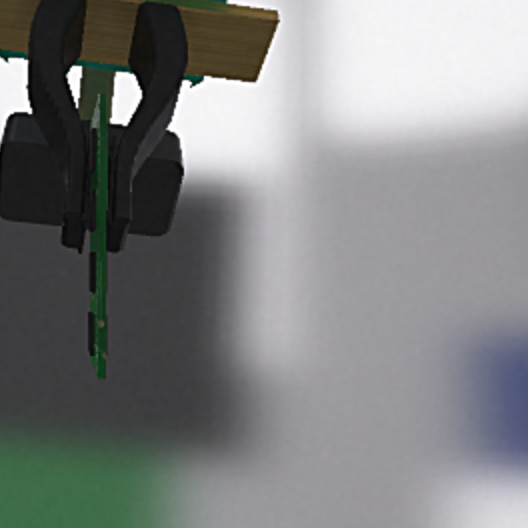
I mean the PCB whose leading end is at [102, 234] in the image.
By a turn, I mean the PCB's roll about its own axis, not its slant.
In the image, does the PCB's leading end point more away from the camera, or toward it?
toward

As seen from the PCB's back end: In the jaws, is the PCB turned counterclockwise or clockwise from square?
clockwise

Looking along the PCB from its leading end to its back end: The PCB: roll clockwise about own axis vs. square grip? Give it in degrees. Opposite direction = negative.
-6

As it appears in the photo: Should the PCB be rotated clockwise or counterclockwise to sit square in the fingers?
clockwise
